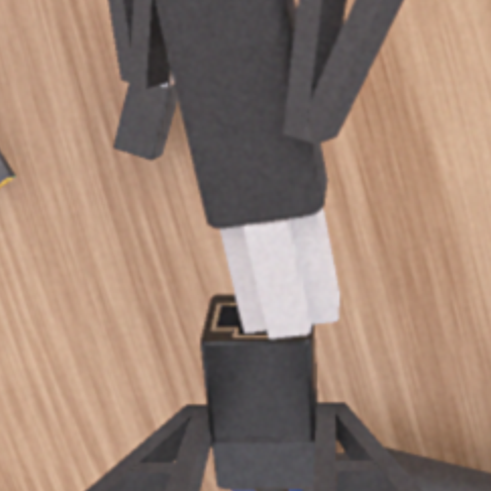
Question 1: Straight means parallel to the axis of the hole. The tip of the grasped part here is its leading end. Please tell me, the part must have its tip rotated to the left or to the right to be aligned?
To the left.
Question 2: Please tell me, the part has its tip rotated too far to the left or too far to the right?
Too far to the right.
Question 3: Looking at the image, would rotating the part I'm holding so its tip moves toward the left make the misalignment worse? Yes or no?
No
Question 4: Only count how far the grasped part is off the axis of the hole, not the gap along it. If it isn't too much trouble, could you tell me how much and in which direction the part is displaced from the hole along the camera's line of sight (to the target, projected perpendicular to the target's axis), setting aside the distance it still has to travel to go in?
16 mm toward the camera
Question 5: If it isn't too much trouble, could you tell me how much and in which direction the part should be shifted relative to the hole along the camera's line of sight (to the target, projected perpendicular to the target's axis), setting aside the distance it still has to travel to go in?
16 mm away from the camera
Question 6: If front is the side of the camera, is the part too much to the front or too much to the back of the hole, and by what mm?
Too much to the front, 16 mm.
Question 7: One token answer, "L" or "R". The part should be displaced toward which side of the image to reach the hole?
L
